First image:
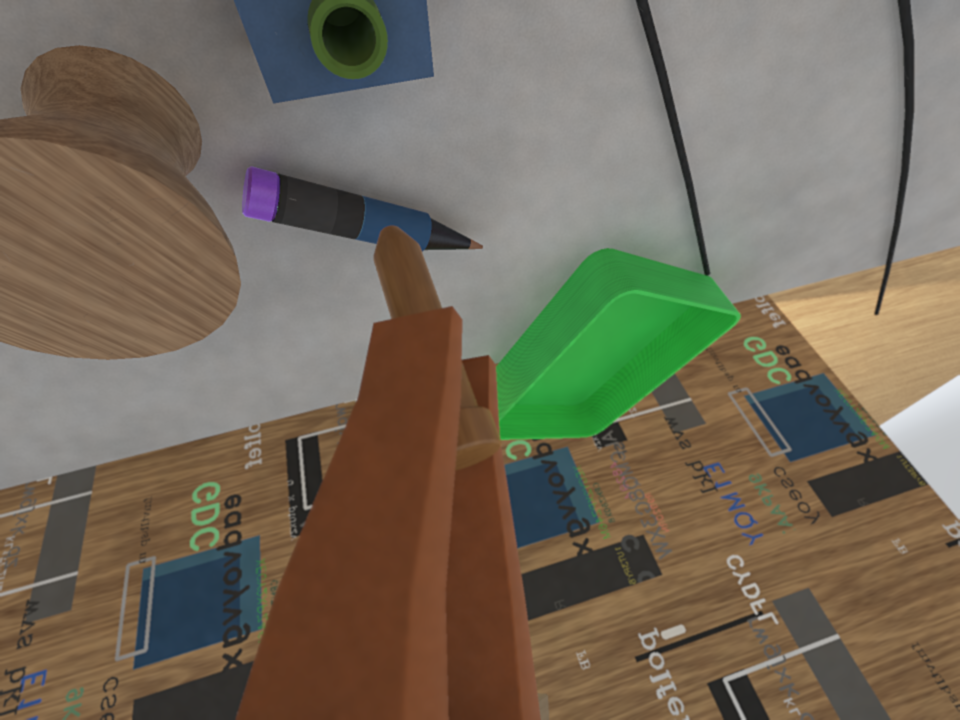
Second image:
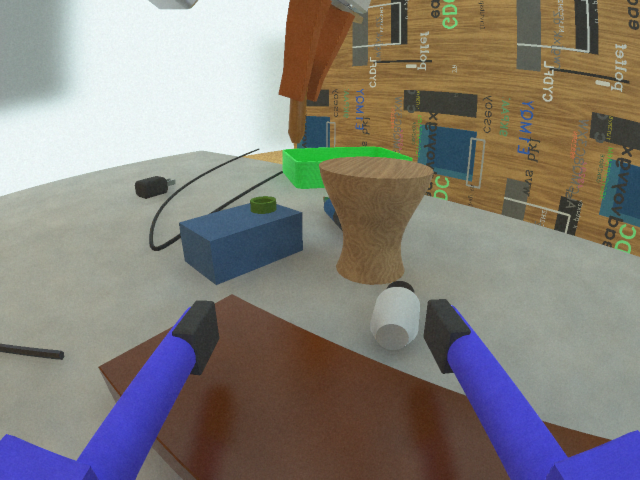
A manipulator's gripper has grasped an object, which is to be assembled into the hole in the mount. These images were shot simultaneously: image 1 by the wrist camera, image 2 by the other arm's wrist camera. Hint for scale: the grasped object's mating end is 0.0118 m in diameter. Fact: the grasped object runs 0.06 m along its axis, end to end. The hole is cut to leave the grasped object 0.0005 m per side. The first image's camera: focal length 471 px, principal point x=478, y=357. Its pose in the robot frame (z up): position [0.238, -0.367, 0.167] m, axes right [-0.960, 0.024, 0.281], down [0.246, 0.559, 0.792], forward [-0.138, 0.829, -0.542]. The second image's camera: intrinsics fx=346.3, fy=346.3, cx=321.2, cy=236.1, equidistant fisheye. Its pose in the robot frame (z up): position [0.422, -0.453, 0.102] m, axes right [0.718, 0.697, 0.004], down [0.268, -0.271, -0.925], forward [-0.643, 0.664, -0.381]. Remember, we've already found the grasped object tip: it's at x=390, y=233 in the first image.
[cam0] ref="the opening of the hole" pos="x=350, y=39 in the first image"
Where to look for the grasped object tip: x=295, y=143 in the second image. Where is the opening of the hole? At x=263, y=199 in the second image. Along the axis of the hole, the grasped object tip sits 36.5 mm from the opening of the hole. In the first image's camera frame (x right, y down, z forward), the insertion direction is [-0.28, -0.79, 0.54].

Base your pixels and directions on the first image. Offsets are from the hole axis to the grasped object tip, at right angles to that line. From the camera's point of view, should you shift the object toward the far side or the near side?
The near side
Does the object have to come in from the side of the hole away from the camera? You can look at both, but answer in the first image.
Yes
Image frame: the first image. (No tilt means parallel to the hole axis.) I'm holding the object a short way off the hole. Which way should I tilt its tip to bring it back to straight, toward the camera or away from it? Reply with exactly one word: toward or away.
away
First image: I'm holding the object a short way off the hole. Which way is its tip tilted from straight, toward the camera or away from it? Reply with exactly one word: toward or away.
toward
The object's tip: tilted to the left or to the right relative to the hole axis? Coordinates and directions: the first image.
left
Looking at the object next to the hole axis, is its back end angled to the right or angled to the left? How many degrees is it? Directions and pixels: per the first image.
right, 2 deg
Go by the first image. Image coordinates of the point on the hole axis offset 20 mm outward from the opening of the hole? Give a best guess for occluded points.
x=362, y=78
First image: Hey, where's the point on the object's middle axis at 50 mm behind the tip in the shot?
x=449, y=412
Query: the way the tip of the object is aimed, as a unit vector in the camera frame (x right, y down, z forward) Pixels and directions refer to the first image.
[-0.32, -0.85, 0.42]
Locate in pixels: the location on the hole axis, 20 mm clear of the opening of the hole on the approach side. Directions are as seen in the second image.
x=261, y=171
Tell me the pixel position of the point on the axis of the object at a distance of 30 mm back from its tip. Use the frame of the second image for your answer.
x=298, y=102
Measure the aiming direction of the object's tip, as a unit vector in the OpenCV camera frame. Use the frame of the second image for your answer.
[-0.06, 0.96, 0.26]
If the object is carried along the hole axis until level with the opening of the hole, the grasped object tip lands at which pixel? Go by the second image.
x=296, y=192
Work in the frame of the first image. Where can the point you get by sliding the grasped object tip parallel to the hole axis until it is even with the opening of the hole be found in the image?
x=368, y=152
